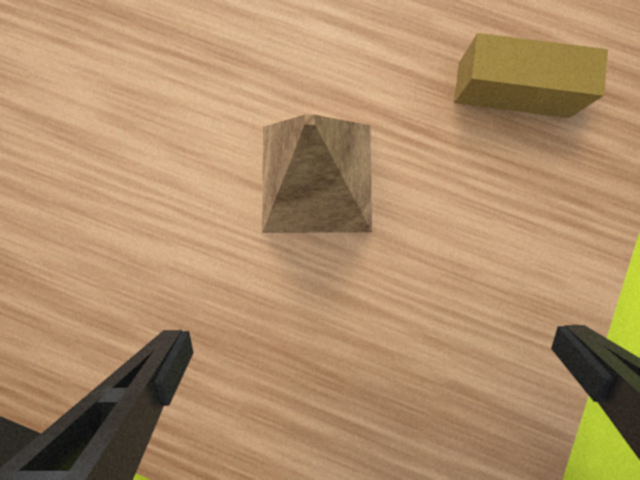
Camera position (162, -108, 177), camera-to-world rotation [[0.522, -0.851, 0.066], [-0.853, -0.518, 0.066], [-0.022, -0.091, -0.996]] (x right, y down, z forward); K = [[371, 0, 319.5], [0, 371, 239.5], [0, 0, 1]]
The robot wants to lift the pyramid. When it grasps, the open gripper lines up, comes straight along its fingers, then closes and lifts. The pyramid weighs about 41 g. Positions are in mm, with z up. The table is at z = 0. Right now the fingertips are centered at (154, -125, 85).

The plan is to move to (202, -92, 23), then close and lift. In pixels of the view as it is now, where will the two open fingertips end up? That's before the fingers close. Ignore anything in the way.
(243, 175) and (449, 171)

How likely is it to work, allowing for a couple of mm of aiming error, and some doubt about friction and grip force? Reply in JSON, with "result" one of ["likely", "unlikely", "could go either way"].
{"result": "likely"}

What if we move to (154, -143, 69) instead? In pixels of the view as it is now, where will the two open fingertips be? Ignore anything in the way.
(265, 364) and (575, 361)
